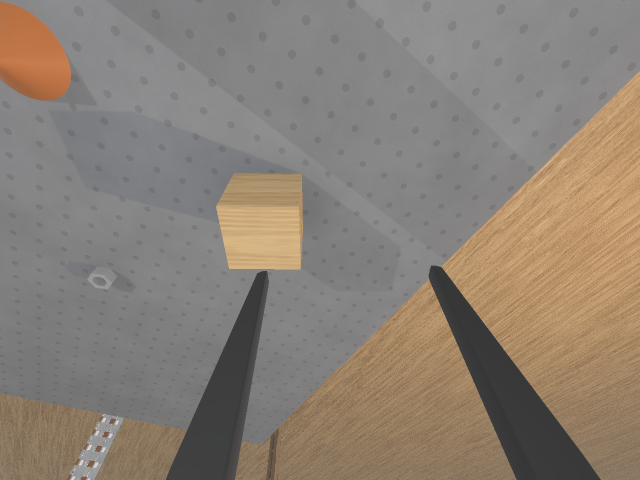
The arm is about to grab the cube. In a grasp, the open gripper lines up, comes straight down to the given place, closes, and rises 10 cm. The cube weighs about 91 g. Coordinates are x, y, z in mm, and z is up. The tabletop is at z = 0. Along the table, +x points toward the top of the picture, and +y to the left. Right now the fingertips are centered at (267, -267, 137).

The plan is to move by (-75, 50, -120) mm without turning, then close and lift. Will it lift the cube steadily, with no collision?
No.

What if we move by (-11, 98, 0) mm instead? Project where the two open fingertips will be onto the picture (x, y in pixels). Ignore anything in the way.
(29, 299) and (183, 294)

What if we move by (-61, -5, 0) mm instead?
(289, 365) and (413, 361)

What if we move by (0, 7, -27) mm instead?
(261, 236) and (397, 232)

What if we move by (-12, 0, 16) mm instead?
(265, 329) and (436, 323)
